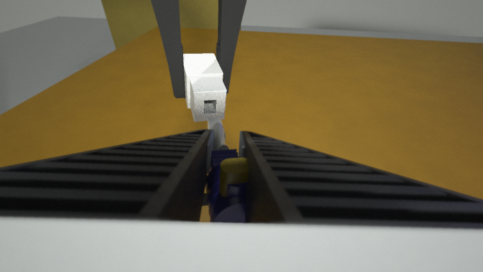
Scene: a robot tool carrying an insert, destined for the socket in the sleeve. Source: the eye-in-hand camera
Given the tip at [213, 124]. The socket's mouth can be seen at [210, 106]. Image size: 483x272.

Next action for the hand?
Swing the insert's tail end 2° right and 10° away from the camera, pivoting on its tip. Shift the insert 0.9 mm right and 1.0 mm toward the camera. Then push it straight in.
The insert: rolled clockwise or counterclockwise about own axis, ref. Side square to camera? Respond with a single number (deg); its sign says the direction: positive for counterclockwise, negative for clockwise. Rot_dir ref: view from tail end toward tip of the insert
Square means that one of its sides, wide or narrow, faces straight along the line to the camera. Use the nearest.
-12
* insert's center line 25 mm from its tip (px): [221, 157]
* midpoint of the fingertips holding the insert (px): [226, 141]
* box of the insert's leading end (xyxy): [207, 116, 220, 131]
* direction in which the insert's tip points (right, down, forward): [-0.21, -0.54, 0.81]
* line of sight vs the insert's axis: 32°
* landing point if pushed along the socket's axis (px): [208, 108]
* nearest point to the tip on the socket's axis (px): [215, 122]
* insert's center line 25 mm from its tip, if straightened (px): [226, 163]
